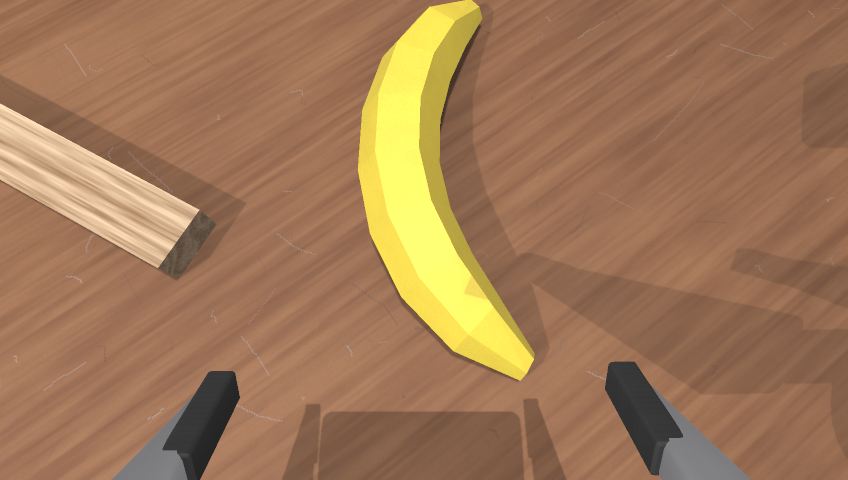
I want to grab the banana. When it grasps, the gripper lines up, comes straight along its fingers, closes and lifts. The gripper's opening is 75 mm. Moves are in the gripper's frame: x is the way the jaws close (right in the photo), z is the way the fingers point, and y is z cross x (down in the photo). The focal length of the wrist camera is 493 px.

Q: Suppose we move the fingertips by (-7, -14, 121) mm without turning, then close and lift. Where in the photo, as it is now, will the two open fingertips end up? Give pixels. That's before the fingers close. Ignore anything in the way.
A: (312, 169) and (490, 165)

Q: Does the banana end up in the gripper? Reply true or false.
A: true
